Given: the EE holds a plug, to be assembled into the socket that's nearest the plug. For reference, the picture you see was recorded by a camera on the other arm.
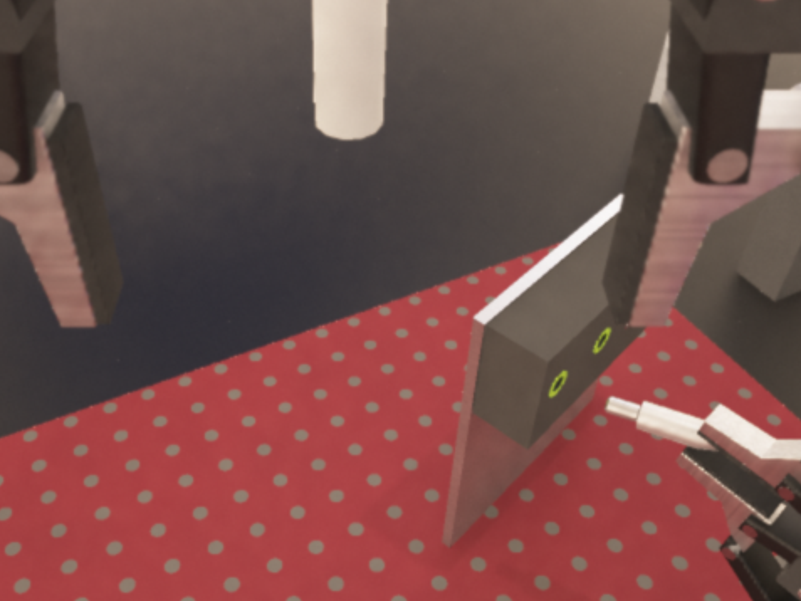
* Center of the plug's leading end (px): [606, 403]
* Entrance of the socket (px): [558, 383]
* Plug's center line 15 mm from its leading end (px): [652, 418]
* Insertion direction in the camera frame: [-0.74, -0.47, 0.49]
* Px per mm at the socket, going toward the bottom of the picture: 3.0
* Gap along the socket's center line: 16.0 mm
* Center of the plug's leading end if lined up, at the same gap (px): [599, 409]
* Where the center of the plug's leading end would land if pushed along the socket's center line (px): [565, 378]
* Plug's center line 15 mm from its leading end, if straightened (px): [647, 428]
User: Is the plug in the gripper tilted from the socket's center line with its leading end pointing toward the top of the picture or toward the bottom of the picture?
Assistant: Down
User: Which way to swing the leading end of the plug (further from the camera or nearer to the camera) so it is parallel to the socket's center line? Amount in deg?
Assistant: 5° further
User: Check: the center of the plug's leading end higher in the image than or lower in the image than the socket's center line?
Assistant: Higher
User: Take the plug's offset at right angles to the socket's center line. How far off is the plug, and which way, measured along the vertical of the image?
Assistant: 2.8 mm toward the top
